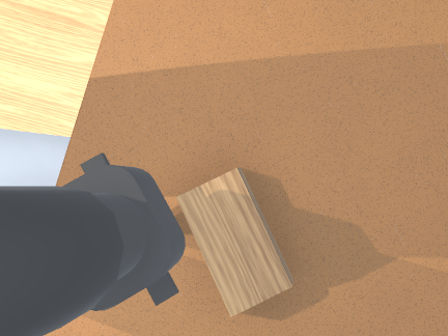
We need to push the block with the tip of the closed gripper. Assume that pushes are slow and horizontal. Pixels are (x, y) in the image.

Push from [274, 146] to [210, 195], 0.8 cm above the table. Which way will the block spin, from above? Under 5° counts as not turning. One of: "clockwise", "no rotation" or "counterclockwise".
counterclockwise
